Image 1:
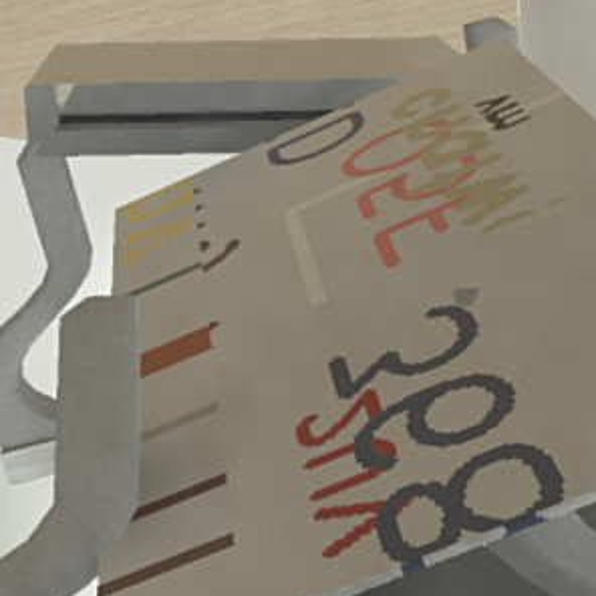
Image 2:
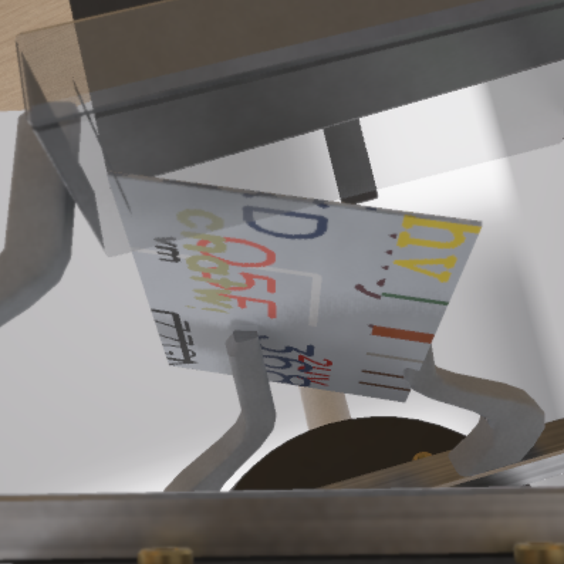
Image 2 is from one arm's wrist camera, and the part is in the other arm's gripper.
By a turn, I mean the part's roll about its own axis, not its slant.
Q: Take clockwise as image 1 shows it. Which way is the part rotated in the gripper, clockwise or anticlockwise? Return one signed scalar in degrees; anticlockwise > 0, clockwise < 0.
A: 23
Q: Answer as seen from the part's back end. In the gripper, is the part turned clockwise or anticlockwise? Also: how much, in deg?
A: anticlockwise, 23°
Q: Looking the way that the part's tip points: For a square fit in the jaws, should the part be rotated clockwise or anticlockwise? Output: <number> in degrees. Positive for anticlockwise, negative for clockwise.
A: -23
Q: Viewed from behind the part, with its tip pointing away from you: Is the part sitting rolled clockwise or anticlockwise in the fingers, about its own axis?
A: anticlockwise
